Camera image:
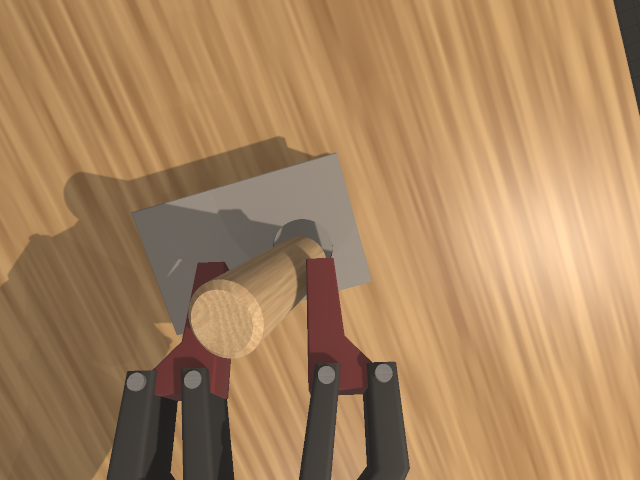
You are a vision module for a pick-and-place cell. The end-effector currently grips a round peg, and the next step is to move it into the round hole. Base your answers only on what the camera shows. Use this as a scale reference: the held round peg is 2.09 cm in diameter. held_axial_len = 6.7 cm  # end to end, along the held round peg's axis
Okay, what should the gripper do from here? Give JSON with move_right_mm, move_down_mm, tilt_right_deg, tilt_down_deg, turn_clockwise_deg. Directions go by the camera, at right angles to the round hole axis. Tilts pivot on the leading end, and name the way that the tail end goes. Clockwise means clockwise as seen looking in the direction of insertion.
{"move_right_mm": -0.3, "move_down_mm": -3.2, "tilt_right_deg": 15, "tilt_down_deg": 0, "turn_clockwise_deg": 0}
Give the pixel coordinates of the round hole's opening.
(302, 248)
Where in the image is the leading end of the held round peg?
(302, 260)
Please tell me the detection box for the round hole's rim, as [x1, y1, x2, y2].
[272, 219, 332, 277]
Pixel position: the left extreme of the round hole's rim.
(272, 248)
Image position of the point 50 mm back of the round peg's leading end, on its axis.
(249, 300)
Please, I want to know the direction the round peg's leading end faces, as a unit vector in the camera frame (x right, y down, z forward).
[0.26, -0.18, 0.95]
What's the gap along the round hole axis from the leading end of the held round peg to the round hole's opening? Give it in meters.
Hard to tell when looking along the axis: roughly 0.0000 to 0.0180 m. A side view would help.
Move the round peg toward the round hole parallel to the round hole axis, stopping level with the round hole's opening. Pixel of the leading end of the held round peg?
(303, 256)
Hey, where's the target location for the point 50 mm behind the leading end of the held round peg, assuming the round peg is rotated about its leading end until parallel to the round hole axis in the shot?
(295, 302)
